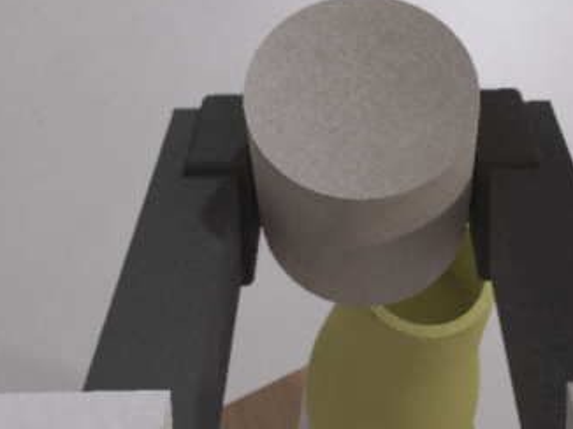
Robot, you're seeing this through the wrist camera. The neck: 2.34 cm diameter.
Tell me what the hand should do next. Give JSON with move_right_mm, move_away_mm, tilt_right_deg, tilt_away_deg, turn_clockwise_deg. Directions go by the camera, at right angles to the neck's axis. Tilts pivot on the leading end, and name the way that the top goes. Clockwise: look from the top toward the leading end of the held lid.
{"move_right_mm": 10.1, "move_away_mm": 6.6, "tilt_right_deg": 6, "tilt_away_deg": 4, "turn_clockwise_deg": 0}
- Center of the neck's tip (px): (423, 261)
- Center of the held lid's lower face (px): (364, 201)
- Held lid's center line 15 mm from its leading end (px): (362, 141)
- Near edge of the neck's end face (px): (409, 334)
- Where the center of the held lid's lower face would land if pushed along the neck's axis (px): (349, 284)
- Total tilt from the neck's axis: 7 degrees
